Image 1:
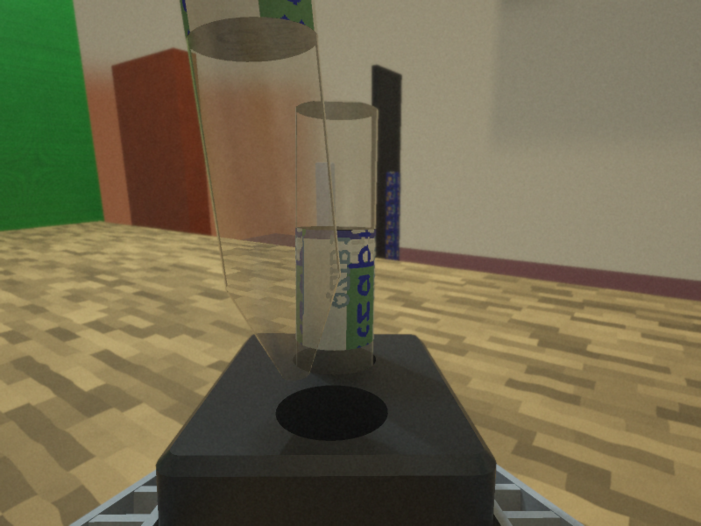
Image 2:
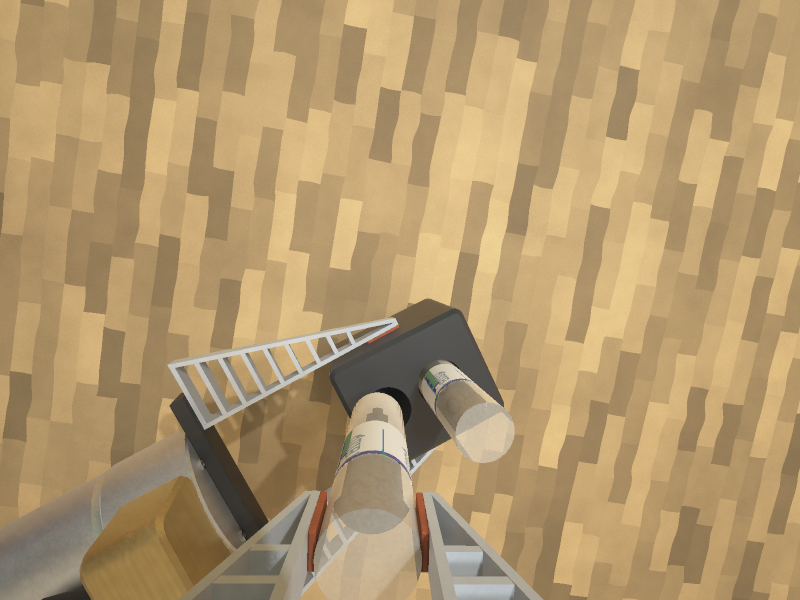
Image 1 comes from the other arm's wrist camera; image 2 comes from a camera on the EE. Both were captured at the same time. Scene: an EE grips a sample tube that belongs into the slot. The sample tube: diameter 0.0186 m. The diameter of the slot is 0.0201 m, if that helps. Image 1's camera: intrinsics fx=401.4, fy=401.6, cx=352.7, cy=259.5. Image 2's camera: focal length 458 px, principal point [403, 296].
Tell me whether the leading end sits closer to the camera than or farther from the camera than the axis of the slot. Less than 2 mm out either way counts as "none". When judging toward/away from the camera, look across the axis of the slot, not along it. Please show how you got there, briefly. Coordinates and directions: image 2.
Image 2: leading end at [377, 406], slot at [387, 410]
Image 1: leading end at [296, 374], slot at [332, 409]
Let g be the gap along the axis, d the offset away from image 2's camera, and s the offset to the right in image 2
s ≈ -3.2 mm
In image 2 it looks -3.0 mm out along the axis: 0.33 g + 0.94 d + 0.02 s = -3.0
In image 1 it looks 5.7 mm out along the axis: 0.89 g - 0.07 d + 0.45 s = 5.7
Solving: g = 7.6 mm, d = -5.8 mm
Answer: closer

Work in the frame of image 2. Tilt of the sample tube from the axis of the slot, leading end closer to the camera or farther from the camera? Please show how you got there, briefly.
Leading end at [377, 406]
50 mm back along its center line: [375, 450]
If it were straight, that would be at [394, 459]
The difference has a component of 15.2 px closer to the camera
At about 3.27 px/mm, that's 15.2 / 3.27 = 4.6 mm
Its back end leans asin(4.6 / 50) = 5° that way, so its leading end points farther from the camera
Answer: farther

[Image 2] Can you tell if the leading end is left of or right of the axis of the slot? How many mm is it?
left, 3.2 mm
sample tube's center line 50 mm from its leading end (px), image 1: [256, 60]
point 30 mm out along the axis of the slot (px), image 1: [333, 243]
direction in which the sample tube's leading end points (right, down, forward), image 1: [0.09, 0.98, 0.20]
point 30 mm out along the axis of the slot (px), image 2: [397, 437]
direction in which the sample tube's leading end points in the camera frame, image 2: [-0.04, -0.02, 1.00]
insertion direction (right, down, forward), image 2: [-0.15, -0.08, 0.99]
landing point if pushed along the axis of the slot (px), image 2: [376, 400]
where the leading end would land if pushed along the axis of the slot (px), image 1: [296, 416]
